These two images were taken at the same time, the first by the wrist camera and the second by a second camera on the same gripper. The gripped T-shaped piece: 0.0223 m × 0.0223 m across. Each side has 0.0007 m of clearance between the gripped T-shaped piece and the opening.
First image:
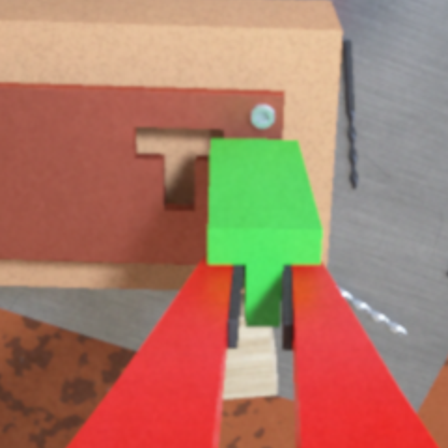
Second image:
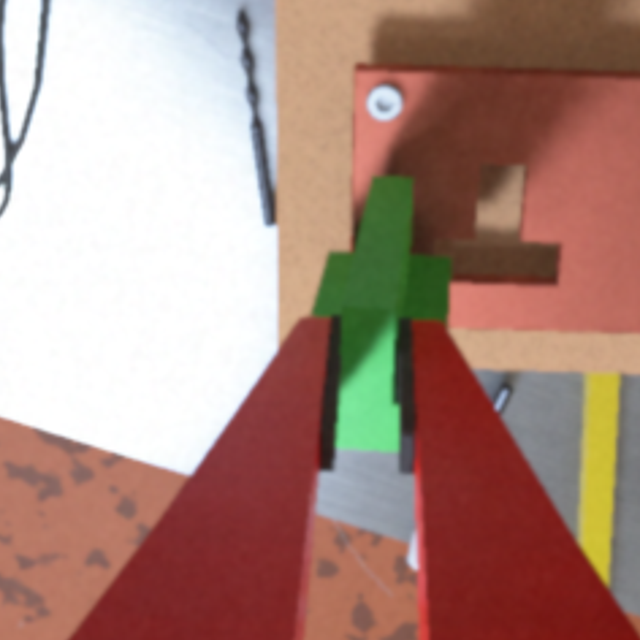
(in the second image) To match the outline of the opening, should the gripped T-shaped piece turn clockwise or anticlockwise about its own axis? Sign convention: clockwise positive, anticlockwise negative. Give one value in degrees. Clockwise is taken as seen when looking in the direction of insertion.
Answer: 0
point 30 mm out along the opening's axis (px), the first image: (165, 216)
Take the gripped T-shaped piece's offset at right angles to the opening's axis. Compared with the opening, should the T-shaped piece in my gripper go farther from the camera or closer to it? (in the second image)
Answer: It should go farther from the camera.
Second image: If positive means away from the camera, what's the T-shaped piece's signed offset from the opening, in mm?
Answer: -3.1 mm
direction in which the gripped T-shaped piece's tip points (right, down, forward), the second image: [0.08, -0.39, 0.92]
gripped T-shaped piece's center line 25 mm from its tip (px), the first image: (257, 219)
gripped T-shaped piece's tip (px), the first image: (253, 180)
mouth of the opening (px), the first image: (178, 170)
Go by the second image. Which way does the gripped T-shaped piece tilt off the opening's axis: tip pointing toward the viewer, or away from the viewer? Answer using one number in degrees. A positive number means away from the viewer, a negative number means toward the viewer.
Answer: 1
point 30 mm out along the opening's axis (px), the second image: (515, 294)
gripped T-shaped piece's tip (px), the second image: (390, 235)
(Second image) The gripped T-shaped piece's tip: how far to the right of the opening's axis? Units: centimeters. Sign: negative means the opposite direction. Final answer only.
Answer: -1.98
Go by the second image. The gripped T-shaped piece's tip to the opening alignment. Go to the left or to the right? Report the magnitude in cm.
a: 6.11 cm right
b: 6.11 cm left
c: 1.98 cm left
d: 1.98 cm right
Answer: d
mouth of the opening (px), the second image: (499, 226)
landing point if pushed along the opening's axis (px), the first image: (254, 172)
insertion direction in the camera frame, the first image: [0.02, -0.40, 0.92]
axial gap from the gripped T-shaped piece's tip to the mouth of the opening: 0.58 cm
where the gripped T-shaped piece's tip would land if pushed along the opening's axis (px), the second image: (390, 223)
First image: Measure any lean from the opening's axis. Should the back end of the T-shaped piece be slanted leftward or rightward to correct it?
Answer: It should be slanted leftward.
